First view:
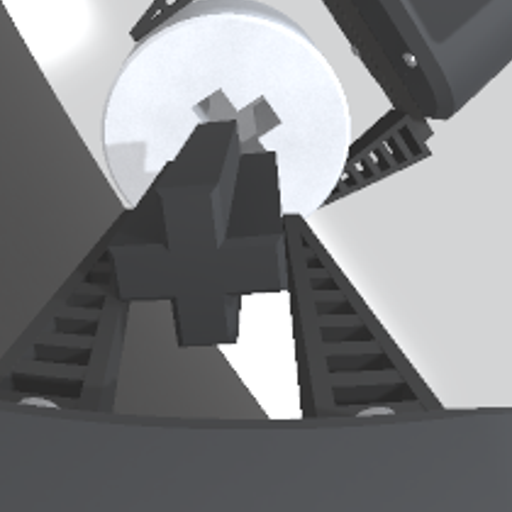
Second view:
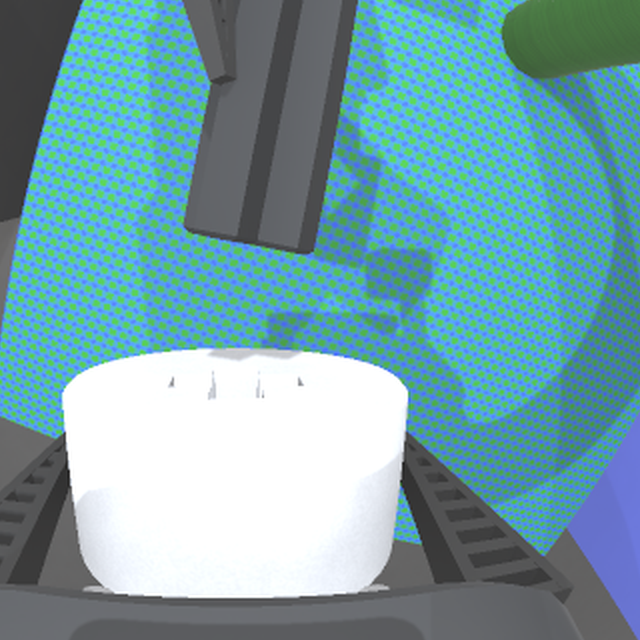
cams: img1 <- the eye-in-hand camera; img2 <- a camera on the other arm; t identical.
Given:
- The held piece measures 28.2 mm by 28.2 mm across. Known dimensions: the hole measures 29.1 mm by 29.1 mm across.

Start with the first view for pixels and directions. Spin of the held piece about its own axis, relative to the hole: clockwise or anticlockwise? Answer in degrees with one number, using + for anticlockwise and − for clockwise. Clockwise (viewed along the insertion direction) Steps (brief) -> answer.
Across its tip, its midline runs from [174, 178] to [273, 169]
Matched to the hole, that would run from [183, 200] to [264, 146]
So it's rolled about 28° clockwise
So: -28
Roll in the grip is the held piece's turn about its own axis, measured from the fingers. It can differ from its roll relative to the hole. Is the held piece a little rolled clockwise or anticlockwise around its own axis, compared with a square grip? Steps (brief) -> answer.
Across its tip, its midline runs from [174, 178] to [273, 169]
Square in the fingers, that would run from [174, 171] to [273, 175]
So it's rolled about 8° anticlockwise
So: anticlockwise
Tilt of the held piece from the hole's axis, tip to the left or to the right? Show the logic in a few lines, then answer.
Tip at [223, 173]
50 mm back along its center line: [205, 240]
If it were straight, that would be at [224, 283]
The difference has a component of 17.4 px to the left
At about 5.47 px/mm, that's 17.4 / 5.47 = 3.2 mm
Its tail end leans asin(3.2 / 50) = 4° that way, so its tip points to the right
So: right
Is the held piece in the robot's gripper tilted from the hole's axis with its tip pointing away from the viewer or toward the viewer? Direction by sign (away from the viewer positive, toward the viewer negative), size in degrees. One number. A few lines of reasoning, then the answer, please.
Tip at [223, 173]
50 mm back along its center line: [205, 240]
If it were straight, that would be at [224, 283]
The difference has a component of 41.0 px toward the viewer
At about 4.53 px/mm, that's 41.0 / 4.53 = 9.1 mm
Its tail end leans asin(9.1 / 50) = 10° that way, so its tip points away from the viewer
So: 10
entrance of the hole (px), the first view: [233, 134]
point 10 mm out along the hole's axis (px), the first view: [233, 147]
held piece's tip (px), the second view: [246, 243]
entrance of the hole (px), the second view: [236, 380]
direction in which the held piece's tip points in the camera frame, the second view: [-0.19, 0.97, 0.16]
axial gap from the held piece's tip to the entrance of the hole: 30.4 mm
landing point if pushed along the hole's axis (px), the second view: [246, 378]
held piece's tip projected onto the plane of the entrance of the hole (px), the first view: [223, 132]
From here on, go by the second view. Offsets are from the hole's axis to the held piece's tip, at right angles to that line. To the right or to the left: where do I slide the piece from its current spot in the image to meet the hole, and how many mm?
To the left, 2.3 mm
